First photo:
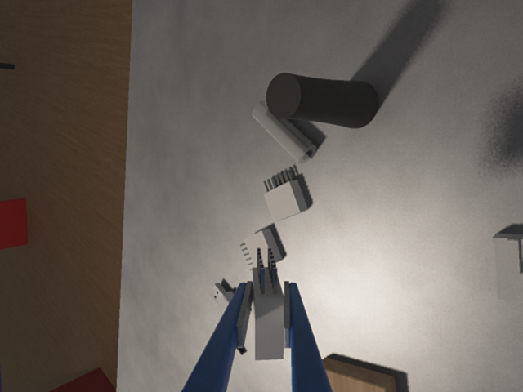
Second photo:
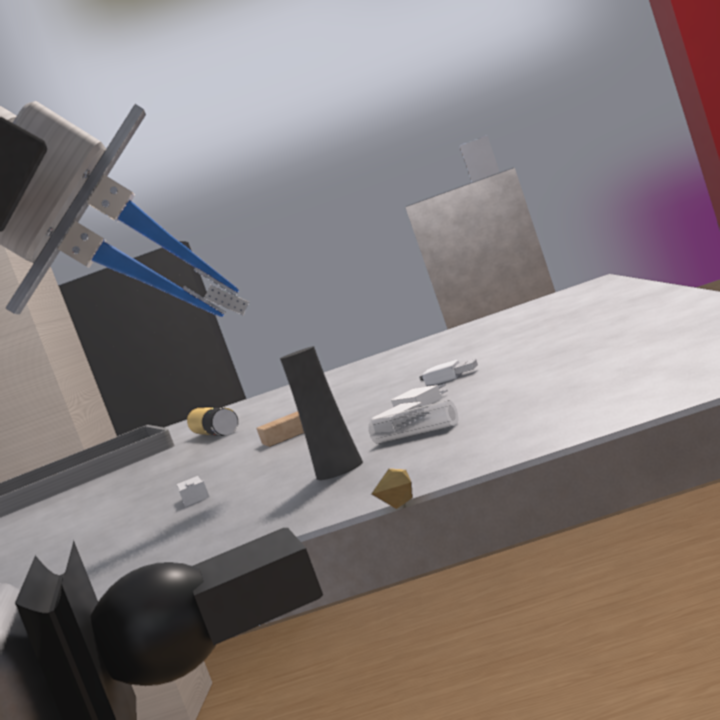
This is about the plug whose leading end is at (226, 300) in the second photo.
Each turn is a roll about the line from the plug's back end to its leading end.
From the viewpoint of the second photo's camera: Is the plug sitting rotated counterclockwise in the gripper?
Yes

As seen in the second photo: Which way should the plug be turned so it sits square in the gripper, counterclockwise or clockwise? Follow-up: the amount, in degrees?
Clockwise, 8°

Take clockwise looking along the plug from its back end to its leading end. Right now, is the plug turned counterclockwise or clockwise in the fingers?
Clockwise
